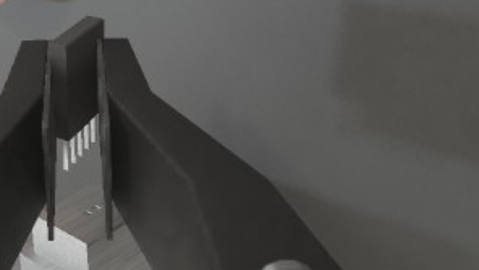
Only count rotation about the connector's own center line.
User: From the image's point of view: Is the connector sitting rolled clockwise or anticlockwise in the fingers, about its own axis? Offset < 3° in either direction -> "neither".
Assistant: clockwise
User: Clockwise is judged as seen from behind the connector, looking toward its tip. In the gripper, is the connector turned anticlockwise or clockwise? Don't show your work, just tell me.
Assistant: clockwise
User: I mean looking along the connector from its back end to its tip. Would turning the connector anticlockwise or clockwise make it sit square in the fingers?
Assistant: anticlockwise
